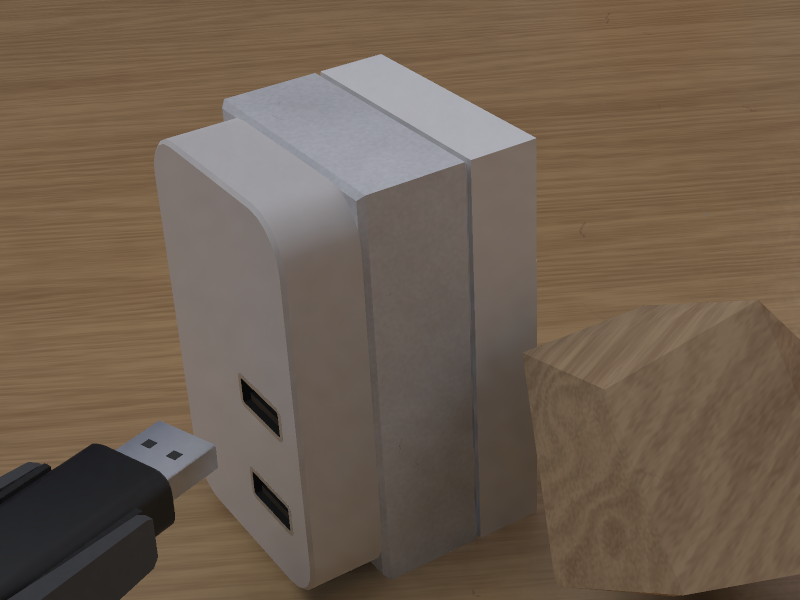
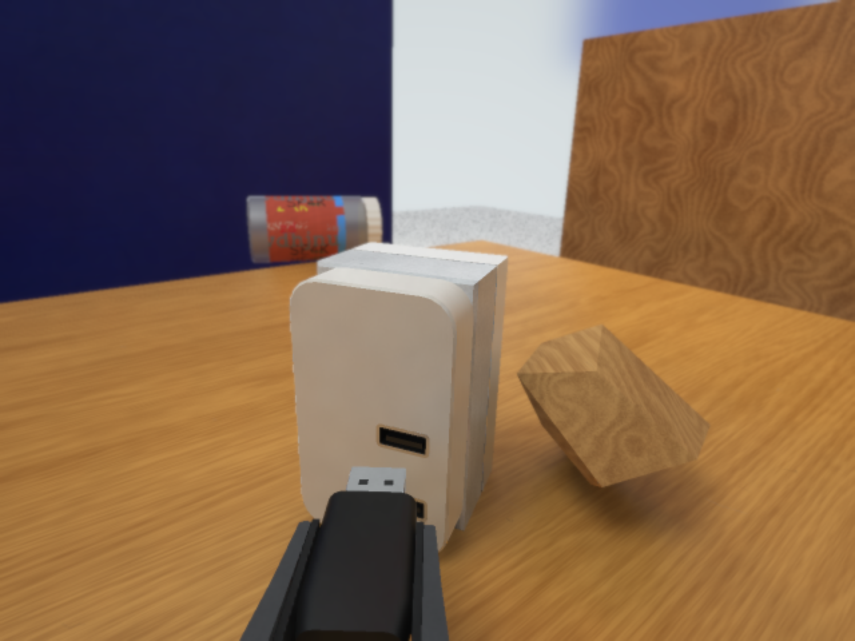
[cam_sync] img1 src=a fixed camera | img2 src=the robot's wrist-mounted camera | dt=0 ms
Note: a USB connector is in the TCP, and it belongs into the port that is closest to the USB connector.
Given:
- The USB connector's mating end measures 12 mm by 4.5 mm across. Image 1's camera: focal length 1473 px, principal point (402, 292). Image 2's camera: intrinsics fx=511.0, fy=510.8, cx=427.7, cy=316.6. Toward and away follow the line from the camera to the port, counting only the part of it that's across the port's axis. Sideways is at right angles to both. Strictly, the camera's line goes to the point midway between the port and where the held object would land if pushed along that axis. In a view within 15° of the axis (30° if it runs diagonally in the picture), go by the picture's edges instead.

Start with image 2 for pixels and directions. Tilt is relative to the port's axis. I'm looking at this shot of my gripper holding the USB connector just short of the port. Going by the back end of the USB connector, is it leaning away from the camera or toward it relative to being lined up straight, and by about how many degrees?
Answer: Toward the camera, 13°
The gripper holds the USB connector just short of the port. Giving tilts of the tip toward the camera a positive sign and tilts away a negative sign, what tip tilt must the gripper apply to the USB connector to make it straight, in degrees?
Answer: +13°
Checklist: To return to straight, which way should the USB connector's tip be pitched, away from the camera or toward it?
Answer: The tip should be pitched 13° toward the camera.
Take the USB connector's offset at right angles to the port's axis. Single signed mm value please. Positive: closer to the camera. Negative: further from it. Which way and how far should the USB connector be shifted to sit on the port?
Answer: 1
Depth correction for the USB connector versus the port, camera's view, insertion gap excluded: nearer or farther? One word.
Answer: nearer
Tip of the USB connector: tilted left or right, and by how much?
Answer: Left by 17°
